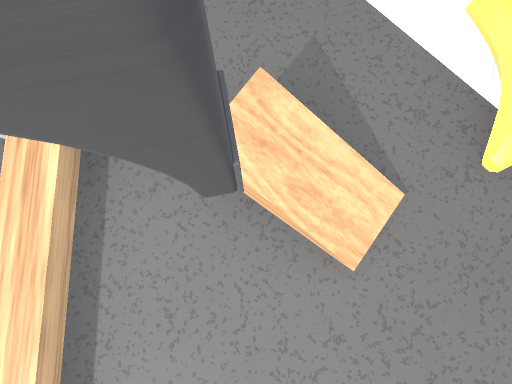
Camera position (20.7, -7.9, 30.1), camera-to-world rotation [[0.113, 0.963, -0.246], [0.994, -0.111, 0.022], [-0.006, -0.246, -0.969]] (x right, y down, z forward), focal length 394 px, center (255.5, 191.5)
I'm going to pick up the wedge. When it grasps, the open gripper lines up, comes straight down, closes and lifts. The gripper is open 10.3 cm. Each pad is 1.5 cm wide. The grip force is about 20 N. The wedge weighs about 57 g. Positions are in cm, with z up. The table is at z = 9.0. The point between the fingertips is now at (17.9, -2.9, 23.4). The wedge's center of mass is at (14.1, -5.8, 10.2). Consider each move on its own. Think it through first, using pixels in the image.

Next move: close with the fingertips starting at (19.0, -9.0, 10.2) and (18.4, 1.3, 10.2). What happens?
Open fingertips: (234, 260) and (432, 223)
Their height above the table: 1.2 cm
Way in: clear.
The fingers overlap it by 0.1 cm from their tips.
They meet a corner or a slope.
That's too steep for friction to hold.
Answer: It slips out as the fingers close.

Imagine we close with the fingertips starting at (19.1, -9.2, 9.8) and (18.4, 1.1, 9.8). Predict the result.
Open fingertips: (231, 261) and (426, 225)
Their height above the table: 0.8 cm
Way in: clear.
The fingers overlap it by 0.5 cm from their tips.
They meet a corner or a slope.
That's too steep for friction to hold.
Answer: It slips out of the fingers as they lift.
